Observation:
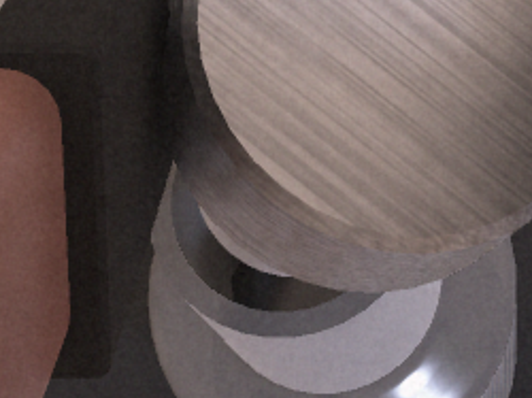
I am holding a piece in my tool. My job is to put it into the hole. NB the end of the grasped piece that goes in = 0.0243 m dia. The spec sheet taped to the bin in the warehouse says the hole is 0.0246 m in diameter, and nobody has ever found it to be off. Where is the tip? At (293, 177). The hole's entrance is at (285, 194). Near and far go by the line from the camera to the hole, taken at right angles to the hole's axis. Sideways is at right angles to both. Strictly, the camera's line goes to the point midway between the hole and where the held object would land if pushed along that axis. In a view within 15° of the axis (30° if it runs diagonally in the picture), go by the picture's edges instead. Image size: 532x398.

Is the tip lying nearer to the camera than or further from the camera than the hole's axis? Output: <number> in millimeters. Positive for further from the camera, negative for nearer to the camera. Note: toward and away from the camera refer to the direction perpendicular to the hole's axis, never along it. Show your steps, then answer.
Tip at (293, 177), hole at (285, 194)
Gap along the axis ≈ 13.5 mm
Pushed straight in, it lands at (309, 210)
Its miss has a component of 25.3 px nearer to the camera
Scale that way ≈ 9.15 px/mm
Offset = 25.3 / 9.15 = 2.8 mm
Answer: -2.8

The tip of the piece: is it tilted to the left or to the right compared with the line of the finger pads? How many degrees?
left, 15 degrees
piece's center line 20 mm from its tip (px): (341, 113)
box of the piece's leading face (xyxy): [193, 82, 388, 276]
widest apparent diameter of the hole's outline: 234 px
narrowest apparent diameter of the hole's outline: 222 px
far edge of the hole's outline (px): (237, 97)
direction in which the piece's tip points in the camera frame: [-0.28, 0.43, 0.86]
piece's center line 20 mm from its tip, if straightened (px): (263, 116)
